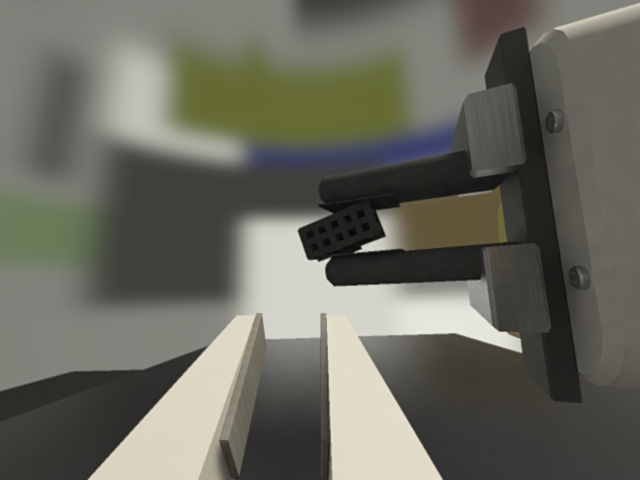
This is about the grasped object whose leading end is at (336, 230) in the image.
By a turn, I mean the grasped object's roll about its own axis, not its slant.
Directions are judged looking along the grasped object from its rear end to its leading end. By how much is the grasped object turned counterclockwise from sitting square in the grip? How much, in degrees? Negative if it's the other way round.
-15.5

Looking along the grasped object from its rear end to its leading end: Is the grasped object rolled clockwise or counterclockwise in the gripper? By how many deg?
Clockwise, 15.5°

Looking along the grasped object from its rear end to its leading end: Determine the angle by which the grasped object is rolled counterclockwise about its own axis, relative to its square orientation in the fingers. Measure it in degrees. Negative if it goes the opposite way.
-15.5

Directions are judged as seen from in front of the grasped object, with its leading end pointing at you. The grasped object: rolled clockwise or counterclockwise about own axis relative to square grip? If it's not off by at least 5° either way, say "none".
Counterclockwise
